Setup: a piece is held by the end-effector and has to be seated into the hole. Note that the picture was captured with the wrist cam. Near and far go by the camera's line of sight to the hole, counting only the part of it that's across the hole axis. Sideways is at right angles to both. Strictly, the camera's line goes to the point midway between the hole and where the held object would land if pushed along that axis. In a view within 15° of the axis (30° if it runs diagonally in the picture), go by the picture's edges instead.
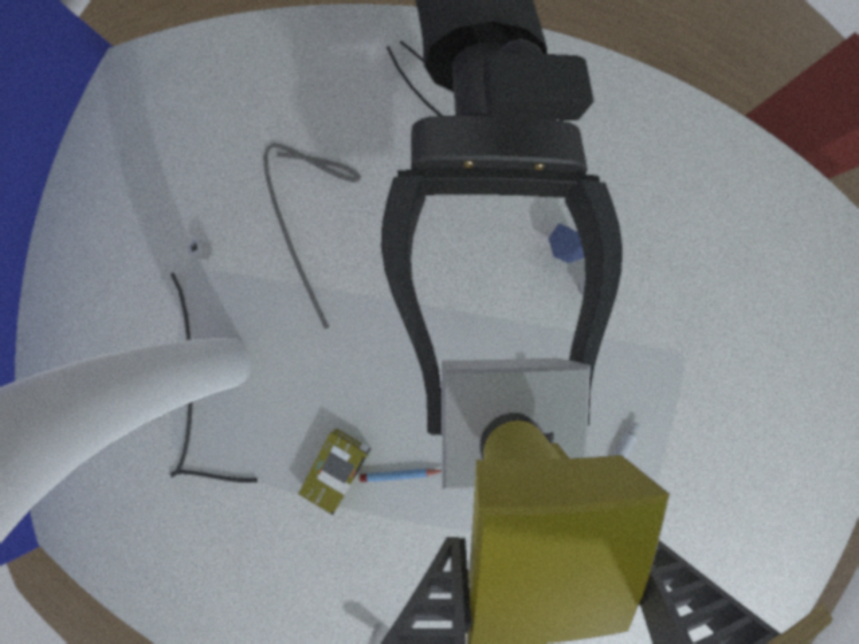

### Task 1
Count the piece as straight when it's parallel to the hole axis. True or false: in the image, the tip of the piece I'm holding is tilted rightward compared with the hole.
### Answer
True
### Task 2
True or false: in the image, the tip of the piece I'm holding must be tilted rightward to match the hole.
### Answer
False
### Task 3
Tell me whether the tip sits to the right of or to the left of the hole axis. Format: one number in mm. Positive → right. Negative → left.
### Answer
-0.1
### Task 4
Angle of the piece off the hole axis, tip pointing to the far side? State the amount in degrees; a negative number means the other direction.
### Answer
2
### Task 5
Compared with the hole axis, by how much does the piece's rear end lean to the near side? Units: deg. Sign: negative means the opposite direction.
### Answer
2
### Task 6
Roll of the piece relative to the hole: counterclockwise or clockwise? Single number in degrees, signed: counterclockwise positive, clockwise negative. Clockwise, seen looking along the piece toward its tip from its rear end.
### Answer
-2
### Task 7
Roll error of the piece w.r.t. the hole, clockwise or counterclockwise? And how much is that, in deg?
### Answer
clockwise, 2°
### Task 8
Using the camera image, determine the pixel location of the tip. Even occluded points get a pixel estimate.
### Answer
[515, 450]
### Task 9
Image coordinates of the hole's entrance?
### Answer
[512, 444]
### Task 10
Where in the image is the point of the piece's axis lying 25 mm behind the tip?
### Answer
[524, 474]
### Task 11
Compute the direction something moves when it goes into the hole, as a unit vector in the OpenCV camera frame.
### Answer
[0.03, 0.02, 1.00]
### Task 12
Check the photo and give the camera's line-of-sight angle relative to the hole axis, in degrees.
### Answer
21°
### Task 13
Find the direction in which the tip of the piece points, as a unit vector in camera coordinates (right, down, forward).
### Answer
[0.10, 0.03, 0.99]
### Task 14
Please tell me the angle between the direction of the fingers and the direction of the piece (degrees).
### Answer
23°
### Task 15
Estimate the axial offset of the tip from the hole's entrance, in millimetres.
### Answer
7.3 mm
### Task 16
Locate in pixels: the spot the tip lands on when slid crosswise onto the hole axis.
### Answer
[515, 450]
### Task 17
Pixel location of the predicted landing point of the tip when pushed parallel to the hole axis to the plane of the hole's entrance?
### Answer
[511, 445]
